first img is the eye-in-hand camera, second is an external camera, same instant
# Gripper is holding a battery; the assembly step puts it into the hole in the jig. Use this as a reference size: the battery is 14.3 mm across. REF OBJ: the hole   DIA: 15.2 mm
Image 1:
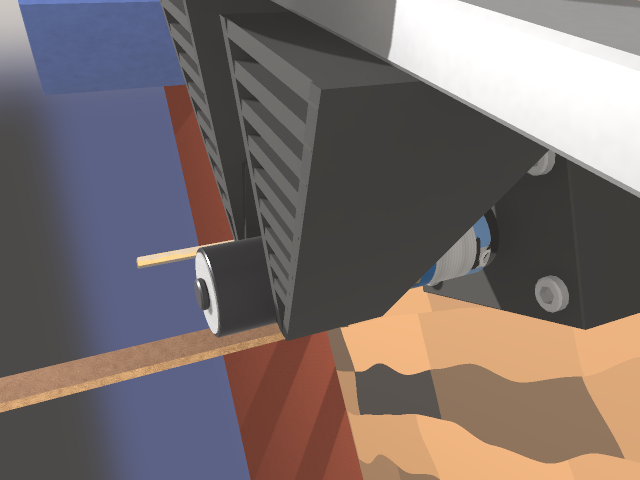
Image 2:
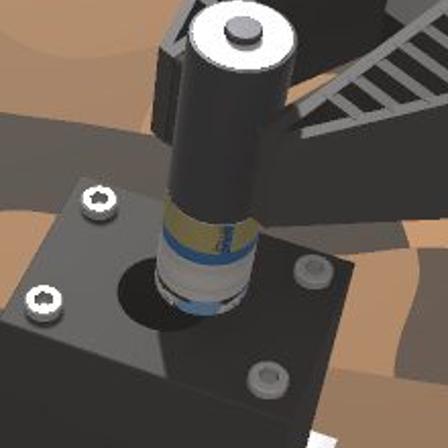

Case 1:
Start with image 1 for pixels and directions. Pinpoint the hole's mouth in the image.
x=473, y=230
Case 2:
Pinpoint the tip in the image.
x=466, y=235
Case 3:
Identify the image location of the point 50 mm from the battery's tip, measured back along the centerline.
x=206, y=293
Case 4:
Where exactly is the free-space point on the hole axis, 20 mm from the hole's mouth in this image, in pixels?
x=386, y=248
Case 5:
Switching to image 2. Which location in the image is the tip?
x=201, y=280
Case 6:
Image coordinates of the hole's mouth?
x=165, y=293
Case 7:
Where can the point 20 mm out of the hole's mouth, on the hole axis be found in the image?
x=176, y=207
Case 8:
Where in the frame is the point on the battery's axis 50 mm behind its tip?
x=242, y=34
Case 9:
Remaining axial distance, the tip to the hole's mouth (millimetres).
5.6 mm
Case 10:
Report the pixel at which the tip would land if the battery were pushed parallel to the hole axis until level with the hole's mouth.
x=197, y=303
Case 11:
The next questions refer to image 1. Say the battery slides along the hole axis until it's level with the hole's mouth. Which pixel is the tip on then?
x=490, y=230
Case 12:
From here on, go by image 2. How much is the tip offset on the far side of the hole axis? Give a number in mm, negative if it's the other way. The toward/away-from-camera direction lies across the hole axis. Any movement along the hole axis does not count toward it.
-1.1
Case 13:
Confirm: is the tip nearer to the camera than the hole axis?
yes
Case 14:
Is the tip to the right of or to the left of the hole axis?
right
